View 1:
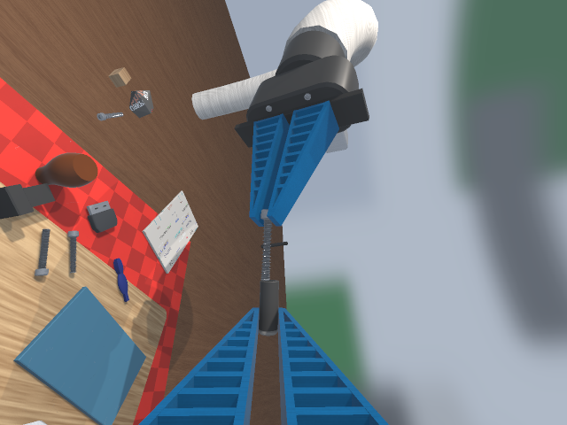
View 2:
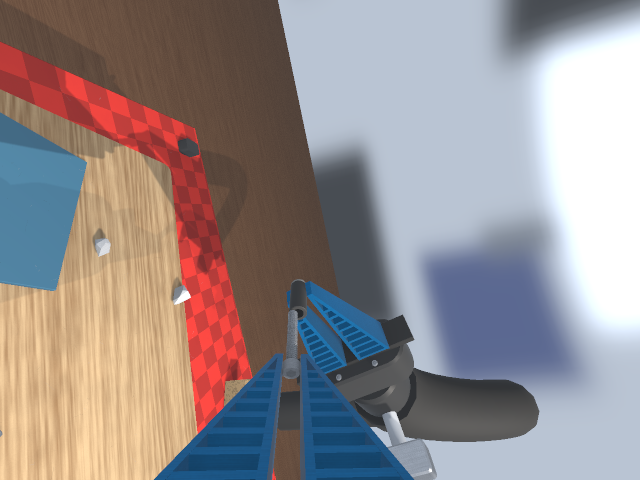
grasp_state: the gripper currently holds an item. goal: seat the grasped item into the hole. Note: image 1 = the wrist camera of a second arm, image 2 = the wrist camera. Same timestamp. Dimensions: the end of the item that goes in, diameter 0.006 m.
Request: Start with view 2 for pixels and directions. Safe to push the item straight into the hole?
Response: Not yet. Move the item 3.3 mm right. Then slide it straight in.
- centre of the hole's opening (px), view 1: (269, 280)
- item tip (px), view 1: (265, 279)
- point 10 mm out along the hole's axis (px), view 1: (270, 264)
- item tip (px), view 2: (292, 313)
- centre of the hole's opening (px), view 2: (298, 313)
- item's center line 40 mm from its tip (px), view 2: (291, 367)
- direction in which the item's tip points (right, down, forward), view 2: [-0.07, -0.46, 0.89]
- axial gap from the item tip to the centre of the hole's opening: 0.2 mm
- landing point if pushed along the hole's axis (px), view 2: (292, 313)
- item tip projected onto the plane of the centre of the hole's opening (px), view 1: (265, 280)
